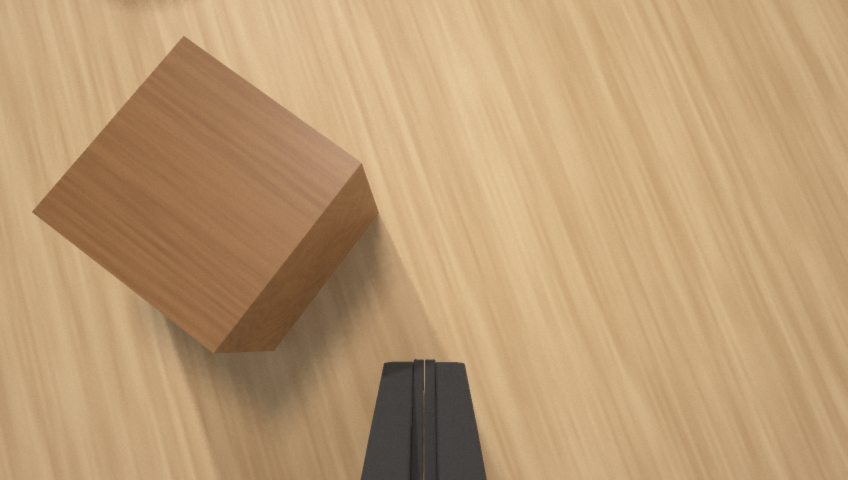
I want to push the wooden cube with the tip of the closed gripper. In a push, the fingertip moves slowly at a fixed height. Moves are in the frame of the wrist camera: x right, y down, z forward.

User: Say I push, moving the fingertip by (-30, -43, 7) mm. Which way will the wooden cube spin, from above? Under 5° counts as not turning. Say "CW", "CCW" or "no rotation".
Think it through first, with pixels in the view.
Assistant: The push goes from (424, 377) to (279, 162).
In the view, it goes mostly up.
The center of mass is at (234, 212). Projected to the push's height, it's at (242, 218).
The push's line passes right of the center of mass.
Pushing up, right of the center of mass, turns it counterclockwise.
Answer: CCW

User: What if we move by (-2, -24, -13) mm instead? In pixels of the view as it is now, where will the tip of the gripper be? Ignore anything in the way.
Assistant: (415, 255)
